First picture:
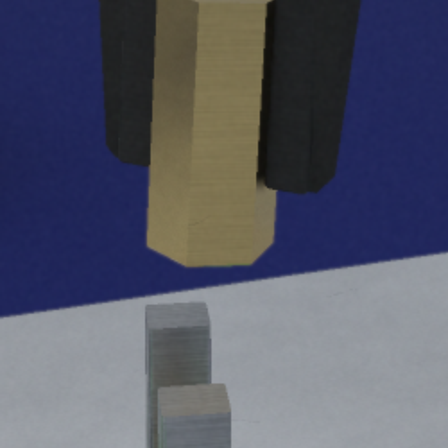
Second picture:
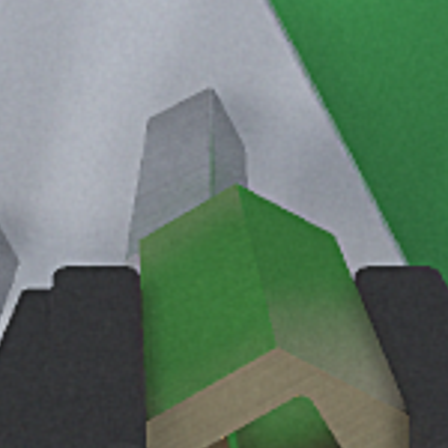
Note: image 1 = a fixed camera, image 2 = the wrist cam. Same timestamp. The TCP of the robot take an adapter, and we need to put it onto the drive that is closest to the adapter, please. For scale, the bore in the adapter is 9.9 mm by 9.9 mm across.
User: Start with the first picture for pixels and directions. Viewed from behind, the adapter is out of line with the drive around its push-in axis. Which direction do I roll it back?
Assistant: Clockwise
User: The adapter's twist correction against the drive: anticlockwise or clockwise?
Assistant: The twist correction is clockwise.
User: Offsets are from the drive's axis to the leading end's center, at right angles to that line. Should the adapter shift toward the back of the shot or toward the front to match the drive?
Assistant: Toward the front
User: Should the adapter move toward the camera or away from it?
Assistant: toward
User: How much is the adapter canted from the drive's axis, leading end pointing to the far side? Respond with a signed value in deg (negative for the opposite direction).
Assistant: 1
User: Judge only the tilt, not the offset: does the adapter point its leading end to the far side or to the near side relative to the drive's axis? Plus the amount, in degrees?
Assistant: 1° to the far side
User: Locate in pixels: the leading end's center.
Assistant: (210, 245)
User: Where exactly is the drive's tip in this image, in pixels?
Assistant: (177, 315)
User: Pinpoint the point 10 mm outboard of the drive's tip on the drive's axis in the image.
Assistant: (177, 254)
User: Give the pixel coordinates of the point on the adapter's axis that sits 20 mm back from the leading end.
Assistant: (216, 122)
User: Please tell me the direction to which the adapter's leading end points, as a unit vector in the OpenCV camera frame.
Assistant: [-0.09, 0.96, 0.27]
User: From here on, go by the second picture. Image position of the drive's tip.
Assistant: (189, 282)
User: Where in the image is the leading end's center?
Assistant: (237, 290)
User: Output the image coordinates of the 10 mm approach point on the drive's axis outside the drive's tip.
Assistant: (188, 317)
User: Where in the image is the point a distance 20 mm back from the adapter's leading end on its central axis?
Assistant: (254, 372)
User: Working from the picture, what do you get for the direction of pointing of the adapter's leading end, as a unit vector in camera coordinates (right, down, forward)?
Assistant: [0.00, -0.24, 0.97]
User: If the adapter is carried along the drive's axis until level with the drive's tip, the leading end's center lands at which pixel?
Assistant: (235, 252)
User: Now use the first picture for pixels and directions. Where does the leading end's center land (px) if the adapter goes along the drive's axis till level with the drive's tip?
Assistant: (210, 311)
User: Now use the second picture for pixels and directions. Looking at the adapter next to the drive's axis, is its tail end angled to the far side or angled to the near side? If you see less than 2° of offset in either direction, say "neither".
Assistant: neither
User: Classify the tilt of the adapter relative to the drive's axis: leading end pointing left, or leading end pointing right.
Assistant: Left
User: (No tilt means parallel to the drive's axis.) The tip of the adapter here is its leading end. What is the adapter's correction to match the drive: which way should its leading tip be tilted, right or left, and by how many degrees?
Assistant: Right, 3 degrees
